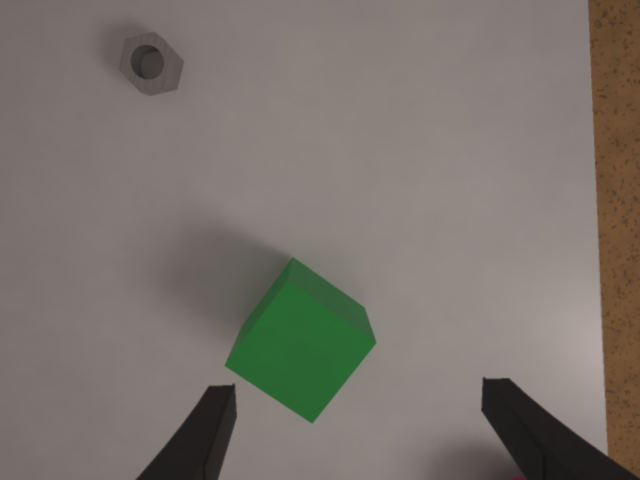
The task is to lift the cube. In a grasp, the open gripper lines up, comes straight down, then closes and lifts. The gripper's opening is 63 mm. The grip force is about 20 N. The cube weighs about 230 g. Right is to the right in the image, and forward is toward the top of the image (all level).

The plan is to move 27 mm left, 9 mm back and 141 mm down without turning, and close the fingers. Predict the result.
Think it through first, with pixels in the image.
Open fingertips: (231, 284) and (342, 281)
Their height above the table: 60 mm
Way in: clear.
The fingers overlap it by 3 mm from their tips.
They meet a corner or a slope.
That's too steep for friction to hold.
Answer: It slips out as the fingers close.

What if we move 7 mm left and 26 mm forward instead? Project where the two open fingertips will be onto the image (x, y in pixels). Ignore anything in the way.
(204, 302) and (460, 296)

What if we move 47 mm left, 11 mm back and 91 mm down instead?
(167, 317) and (305, 314)

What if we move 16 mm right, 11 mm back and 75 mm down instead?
(305, 330) and (453, 327)
